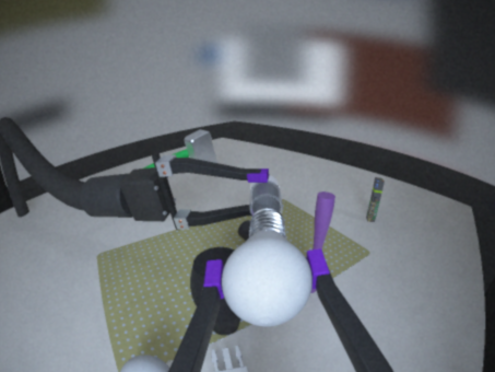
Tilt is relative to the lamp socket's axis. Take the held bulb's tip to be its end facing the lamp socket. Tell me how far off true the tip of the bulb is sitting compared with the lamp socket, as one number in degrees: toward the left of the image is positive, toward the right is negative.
-3°
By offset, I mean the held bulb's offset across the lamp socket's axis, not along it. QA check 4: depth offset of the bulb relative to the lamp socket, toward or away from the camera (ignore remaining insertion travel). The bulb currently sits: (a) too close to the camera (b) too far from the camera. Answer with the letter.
a
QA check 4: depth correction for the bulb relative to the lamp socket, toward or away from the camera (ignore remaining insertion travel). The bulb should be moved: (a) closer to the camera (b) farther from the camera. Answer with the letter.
b
